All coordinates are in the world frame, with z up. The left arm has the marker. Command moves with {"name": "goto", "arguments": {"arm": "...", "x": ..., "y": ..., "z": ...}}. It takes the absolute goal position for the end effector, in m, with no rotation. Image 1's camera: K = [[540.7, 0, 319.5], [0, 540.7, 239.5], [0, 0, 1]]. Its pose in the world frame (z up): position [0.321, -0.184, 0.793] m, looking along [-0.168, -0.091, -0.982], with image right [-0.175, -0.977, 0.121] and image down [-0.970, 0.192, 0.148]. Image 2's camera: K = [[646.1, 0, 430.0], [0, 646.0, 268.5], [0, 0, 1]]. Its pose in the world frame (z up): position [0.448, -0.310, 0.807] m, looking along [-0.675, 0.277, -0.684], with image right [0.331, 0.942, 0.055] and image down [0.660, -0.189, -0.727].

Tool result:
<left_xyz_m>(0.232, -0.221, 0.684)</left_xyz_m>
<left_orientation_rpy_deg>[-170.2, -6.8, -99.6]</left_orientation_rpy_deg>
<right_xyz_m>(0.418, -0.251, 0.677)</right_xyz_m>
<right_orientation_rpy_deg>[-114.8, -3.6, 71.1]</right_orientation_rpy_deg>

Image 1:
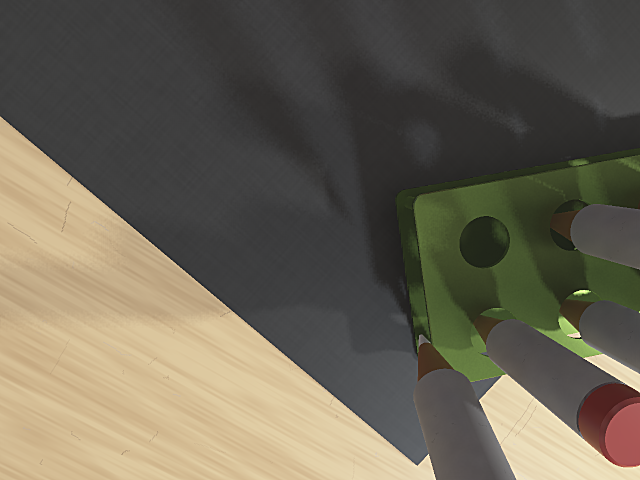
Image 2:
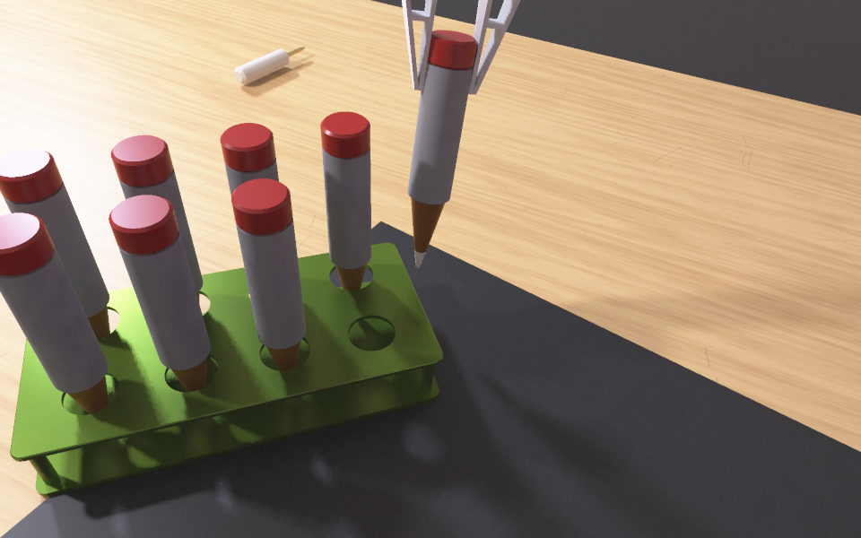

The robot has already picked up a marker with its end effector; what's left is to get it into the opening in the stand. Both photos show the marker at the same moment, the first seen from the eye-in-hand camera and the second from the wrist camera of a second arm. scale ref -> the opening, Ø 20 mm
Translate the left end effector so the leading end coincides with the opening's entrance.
{"name": "goto", "arguments": {"arm": "left", "x": 0.262, "y": -0.251, "z": 0.681}}
